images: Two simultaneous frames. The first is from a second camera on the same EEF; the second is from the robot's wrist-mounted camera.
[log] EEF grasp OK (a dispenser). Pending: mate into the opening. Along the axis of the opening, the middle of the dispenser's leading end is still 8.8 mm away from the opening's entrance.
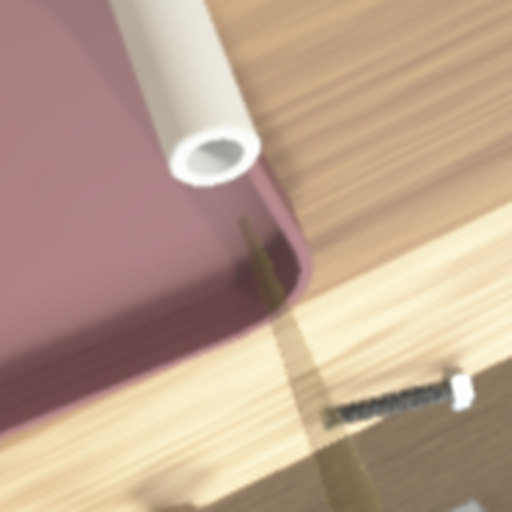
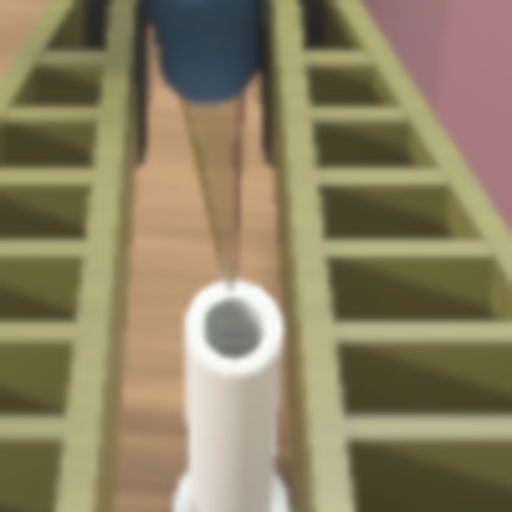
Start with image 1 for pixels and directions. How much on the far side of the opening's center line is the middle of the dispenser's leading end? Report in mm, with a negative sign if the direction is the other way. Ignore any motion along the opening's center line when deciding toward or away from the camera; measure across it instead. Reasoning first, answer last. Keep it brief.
Image 1: tip at [243, 219], opening at [215, 157]
Image 2: tip at [230, 288], opening at [233, 327]
Let g be the gap along the axis, d the offset away from image 1's camera, and s the offset to the right in image 1
s ≈ 0.5 mm
In image 1 it looks 7.3 mm out along the axis: 0.81 g + 0.59 d = 7.3
In image 2 it looks 3.8 mm out along the axis: 0.39 g + 0.88 d + 0.28 s = 3.8
Solving: g = 8.8 mm, d = 0.2 mm
So: 0.2
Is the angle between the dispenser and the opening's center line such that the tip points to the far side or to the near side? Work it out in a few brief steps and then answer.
Tip at [243, 219]
30 mm back along its center line: [329, 440]
If it were straight, that would be at [330, 452]
The difference has a component of 10.6 px to the near side
At about 3.95 px/mm, that's 10.6 / 3.95 = 2.7 mm
Its back end leans asin(2.7 / 30) = 5° that way, so its tip points to the far side
So: Far side
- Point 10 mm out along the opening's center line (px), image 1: [242, 228]
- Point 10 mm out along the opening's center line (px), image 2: [234, 287]
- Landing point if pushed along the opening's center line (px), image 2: [230, 323]
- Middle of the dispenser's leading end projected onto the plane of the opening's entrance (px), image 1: [220, 157]
